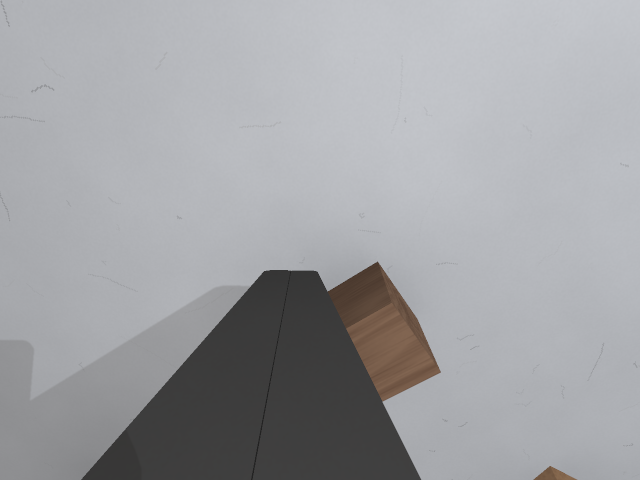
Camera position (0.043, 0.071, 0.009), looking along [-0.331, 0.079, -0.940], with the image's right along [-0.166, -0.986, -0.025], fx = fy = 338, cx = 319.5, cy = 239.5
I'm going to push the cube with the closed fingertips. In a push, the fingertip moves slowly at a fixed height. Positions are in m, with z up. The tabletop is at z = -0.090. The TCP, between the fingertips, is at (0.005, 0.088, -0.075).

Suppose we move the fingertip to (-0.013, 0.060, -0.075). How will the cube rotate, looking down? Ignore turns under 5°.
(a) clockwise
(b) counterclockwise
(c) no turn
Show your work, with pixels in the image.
The push goes from (291, 275) to (400, 316).
In the image, it goes mostly right.
The center of mass is at (369, 332). Projected to the push's height, it's at (370, 338).
The push's line passes above the center of mass.
Pushing right, above the center of mass, turns it clockwise.
Answer: a
